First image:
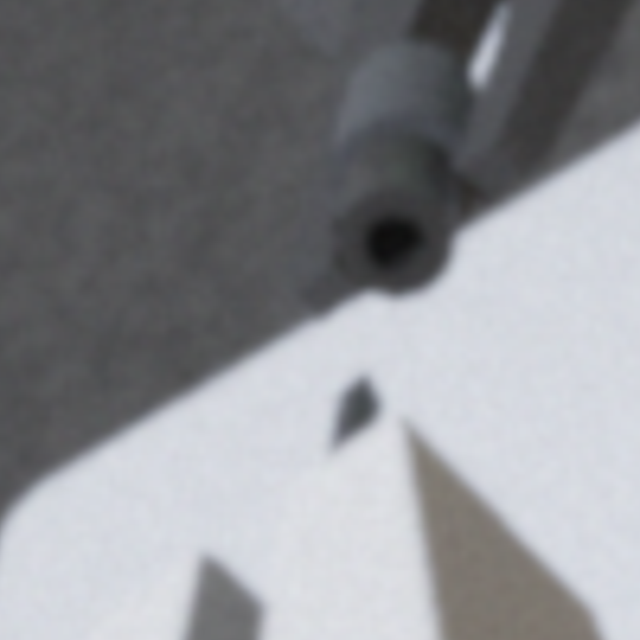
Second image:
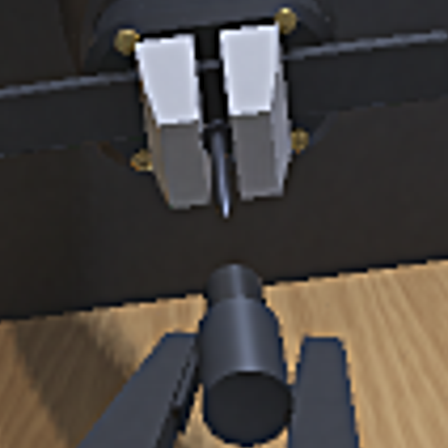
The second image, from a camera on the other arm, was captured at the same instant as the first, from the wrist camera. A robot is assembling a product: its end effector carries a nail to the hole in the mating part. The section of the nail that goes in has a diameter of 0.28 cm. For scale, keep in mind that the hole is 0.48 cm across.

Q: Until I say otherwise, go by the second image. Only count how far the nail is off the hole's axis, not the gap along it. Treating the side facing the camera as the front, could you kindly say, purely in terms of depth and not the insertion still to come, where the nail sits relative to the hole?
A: In front of it

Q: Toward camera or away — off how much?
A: 1.1 mm toward the camera.
